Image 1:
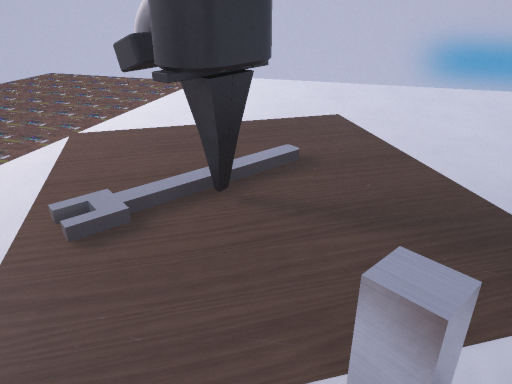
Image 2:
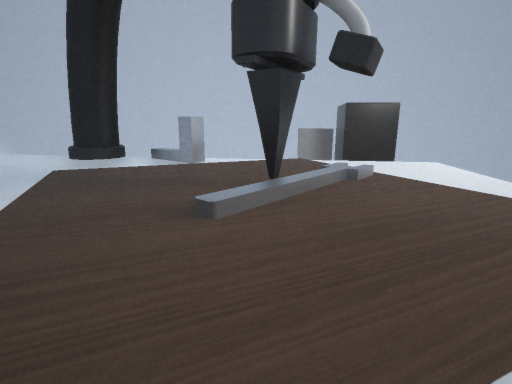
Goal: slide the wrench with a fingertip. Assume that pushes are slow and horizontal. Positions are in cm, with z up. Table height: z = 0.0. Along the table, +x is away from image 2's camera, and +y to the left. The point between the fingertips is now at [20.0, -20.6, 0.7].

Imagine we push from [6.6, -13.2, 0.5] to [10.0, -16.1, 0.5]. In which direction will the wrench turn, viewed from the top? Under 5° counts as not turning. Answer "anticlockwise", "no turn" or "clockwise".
no turn
